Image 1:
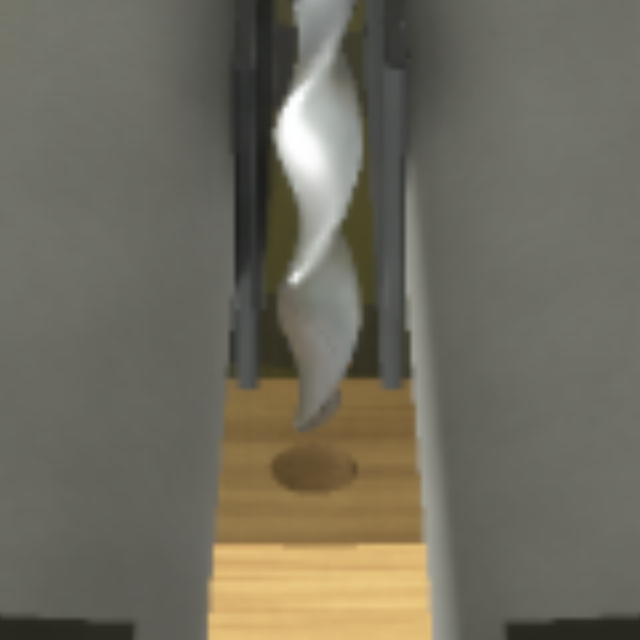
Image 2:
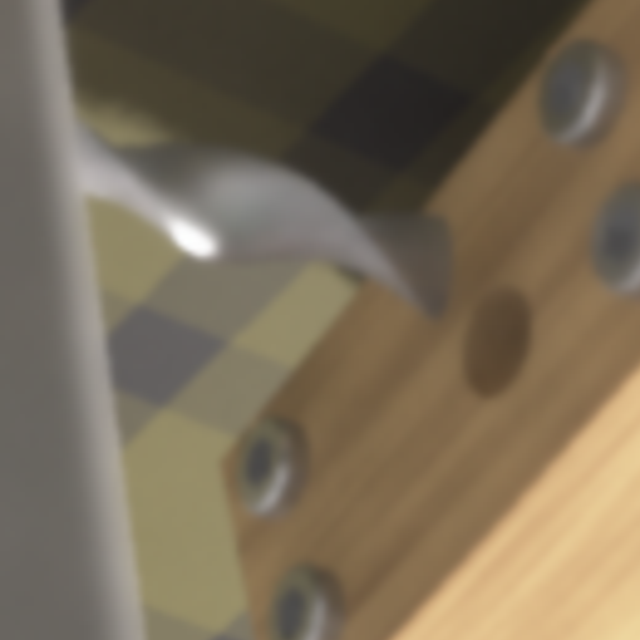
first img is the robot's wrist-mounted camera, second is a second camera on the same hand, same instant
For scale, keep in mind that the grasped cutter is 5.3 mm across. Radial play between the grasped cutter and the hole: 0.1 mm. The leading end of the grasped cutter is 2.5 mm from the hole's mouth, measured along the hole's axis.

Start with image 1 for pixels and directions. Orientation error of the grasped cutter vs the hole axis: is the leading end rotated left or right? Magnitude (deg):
0°
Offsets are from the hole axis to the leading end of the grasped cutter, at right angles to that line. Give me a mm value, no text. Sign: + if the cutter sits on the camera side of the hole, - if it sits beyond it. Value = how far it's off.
-3
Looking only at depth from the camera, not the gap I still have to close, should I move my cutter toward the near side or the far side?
Toward the near side.
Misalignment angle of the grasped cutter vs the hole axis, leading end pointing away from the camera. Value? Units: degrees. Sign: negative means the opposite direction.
2
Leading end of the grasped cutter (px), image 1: [317, 409]
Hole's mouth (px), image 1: [313, 468]
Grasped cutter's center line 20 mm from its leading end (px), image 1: [318, 164]
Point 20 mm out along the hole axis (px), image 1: [313, 221]
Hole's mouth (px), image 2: [496, 340]
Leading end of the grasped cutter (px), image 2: [438, 268]
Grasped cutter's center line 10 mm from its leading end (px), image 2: [262, 216]
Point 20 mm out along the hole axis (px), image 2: [130, 227]
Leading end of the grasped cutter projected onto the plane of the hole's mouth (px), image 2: [482, 281]
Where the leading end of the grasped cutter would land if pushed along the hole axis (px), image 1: [317, 437]
